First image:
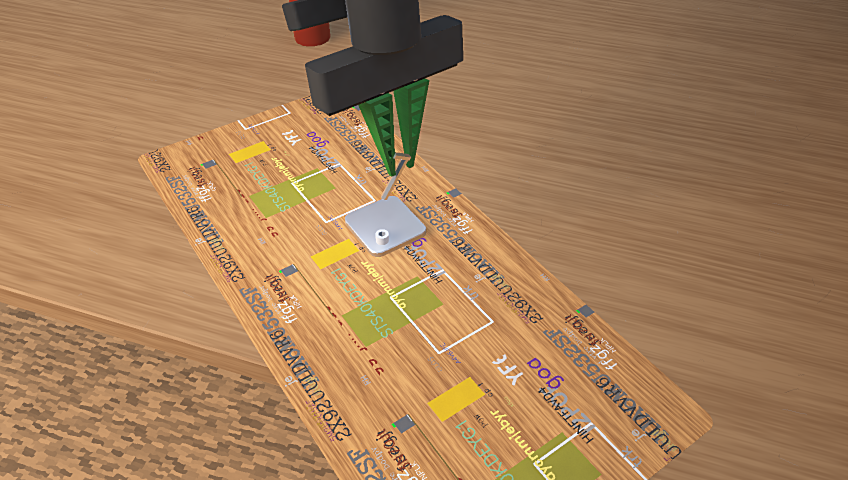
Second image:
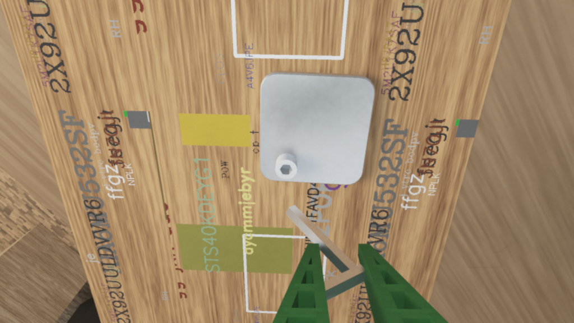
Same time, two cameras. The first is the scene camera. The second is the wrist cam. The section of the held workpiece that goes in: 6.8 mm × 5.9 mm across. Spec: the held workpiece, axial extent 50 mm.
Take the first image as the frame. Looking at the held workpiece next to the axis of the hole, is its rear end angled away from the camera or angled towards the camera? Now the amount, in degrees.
away, 15°
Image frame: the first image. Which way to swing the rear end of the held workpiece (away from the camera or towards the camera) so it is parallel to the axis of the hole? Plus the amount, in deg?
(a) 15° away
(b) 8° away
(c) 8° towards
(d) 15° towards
d
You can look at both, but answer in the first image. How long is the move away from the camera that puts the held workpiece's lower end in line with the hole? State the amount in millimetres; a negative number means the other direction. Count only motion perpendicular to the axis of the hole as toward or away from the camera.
-2.1
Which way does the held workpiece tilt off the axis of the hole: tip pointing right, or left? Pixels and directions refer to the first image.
left
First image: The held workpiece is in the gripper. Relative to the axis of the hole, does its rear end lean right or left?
right
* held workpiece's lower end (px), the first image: (383, 198)
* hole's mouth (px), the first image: (382, 233)
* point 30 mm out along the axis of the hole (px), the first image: (380, 211)
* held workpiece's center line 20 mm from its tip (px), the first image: (393, 180)
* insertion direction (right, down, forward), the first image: [0.00, 0.71, 0.70]
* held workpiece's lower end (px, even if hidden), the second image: (291, 210)
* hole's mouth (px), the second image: (286, 169)
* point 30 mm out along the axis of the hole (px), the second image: (283, 195)
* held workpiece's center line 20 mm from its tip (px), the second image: (315, 235)
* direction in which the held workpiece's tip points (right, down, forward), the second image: [-0.49, -0.42, 0.76]
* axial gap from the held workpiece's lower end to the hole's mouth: 43.7 mm
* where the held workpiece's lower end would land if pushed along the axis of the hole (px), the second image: (293, 169)
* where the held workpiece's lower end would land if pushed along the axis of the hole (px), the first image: (385, 232)
